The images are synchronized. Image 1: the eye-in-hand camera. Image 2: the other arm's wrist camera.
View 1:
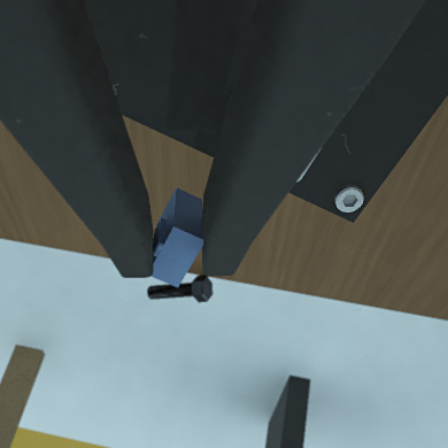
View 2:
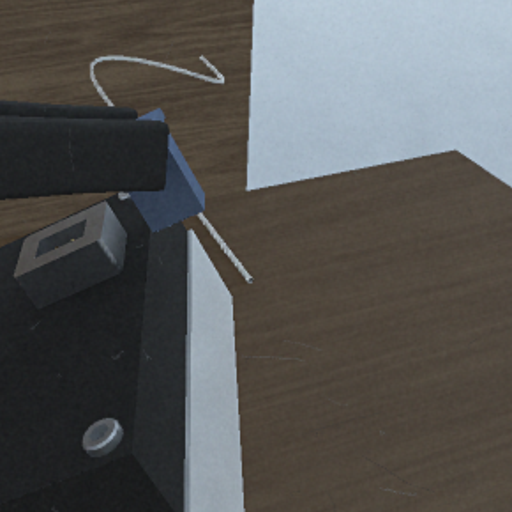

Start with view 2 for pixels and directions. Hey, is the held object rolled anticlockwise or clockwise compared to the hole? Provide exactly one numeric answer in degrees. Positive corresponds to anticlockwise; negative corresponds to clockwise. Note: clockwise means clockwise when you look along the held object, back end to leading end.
-1
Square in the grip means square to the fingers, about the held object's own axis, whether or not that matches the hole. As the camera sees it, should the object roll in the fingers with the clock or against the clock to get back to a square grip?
against the clock
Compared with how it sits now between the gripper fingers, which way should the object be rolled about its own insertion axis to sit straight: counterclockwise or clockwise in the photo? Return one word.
counterclockwise
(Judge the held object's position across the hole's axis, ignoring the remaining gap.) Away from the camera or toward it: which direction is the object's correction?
Away from the camera.
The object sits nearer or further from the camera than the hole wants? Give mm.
Nearer, 22.2 mm.
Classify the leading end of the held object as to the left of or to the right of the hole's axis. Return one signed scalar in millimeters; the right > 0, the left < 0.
+23.5
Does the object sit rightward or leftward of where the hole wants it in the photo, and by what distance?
Rightward, 23.5 mm
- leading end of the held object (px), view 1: (178, 212)
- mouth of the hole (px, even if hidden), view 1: (291, 126)
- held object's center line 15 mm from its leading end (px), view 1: (176, 244)
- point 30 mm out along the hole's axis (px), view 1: (317, 183)
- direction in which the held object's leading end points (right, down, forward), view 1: [0.02, -0.55, 0.83]
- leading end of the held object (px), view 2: (179, 214)
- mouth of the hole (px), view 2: (61, 238)
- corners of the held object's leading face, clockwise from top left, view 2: (155, 216), (205, 194), (205, 211), (153, 233)
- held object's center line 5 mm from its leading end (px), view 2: (167, 194)
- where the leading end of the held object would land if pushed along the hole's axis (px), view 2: (179, 214)
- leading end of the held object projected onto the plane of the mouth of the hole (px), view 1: (178, 212)
